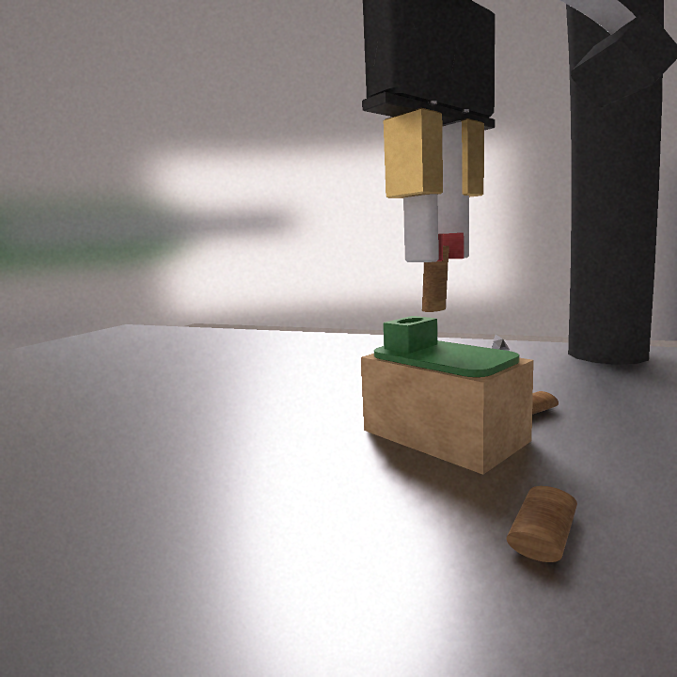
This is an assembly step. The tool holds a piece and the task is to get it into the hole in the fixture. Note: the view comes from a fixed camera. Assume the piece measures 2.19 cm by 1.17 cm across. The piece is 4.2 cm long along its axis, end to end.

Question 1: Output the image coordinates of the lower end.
x=434, y=309
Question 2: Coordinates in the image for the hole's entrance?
x=410, y=320
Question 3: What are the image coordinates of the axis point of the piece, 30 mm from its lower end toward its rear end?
x=436, y=265
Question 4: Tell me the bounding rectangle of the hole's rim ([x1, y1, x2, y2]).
[398, 317, 422, 323]
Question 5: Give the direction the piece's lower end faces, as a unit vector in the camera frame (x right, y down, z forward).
[0.00, 0.97, 0.23]
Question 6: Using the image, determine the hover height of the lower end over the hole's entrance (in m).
0.0082 m
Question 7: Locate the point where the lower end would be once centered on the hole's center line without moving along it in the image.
x=410, y=308
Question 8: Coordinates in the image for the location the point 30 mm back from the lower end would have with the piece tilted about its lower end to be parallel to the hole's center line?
x=433, y=265
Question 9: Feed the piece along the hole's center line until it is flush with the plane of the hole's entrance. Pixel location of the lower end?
x=434, y=321
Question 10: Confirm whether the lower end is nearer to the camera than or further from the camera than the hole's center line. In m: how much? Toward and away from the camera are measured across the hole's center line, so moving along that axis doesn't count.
Hard to tell from this view: somewhere between 0.0150 m nearer and 0.0020 m further. I'd look again from closer, or from another side.
